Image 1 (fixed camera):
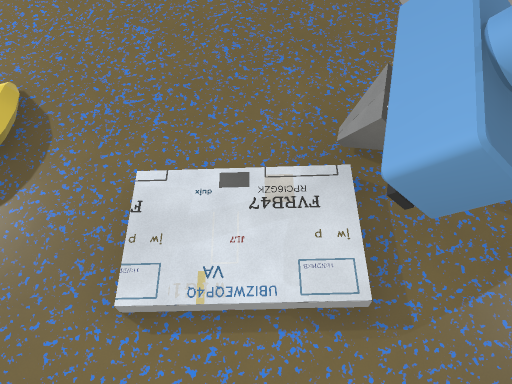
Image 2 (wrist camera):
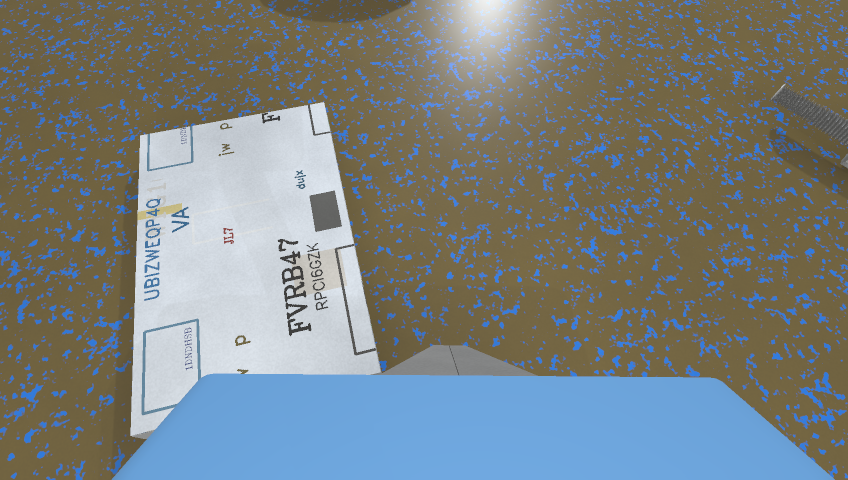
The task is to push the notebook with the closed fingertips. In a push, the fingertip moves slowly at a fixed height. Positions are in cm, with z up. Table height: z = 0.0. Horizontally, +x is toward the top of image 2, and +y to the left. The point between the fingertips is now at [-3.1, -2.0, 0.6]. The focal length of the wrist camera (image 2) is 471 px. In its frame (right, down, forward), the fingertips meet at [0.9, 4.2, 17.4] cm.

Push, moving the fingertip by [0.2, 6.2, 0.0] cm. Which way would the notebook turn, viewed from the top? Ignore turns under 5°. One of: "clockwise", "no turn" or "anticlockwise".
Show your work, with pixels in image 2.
The push goes from [448, 352] to [280, 348].
In image 2, it goes mostly left.
The center of mass is at [249, 244].
The push's line passes below the center of mass.
Pushing left, below the center of mass, turns it clockwise.
Answer: clockwise

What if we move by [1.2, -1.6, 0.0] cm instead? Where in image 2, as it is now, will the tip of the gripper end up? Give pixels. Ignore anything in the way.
[490, 321]

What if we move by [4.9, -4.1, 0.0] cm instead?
[542, 237]
